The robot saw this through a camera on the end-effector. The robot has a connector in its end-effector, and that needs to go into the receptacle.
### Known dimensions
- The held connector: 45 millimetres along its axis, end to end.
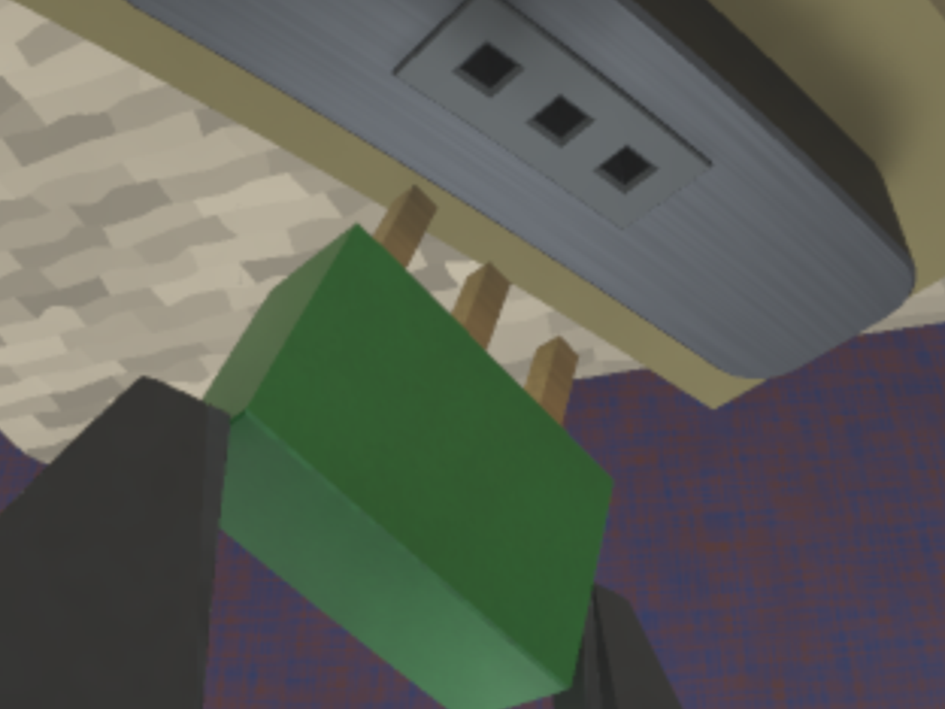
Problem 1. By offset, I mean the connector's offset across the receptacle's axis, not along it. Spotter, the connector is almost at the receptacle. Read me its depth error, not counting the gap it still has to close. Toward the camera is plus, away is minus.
-2.6 mm
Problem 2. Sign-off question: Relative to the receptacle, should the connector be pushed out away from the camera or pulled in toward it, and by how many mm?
In toward the camera, 2.6 mm
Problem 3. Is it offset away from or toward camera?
Away
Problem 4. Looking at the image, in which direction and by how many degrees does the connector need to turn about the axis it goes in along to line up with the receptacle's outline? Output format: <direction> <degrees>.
counterclockwise 4
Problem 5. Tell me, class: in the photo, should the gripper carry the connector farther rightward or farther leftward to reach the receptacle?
It should carry it farther rightward.
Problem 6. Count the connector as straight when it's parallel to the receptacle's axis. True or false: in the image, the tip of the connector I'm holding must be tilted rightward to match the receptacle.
False
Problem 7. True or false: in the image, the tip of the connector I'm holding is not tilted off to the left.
True
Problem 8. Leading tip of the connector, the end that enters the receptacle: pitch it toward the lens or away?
Toward the lens
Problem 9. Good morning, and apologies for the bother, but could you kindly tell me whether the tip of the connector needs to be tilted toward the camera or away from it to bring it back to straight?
Toward
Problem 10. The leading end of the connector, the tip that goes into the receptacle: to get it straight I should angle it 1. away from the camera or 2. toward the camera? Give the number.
2
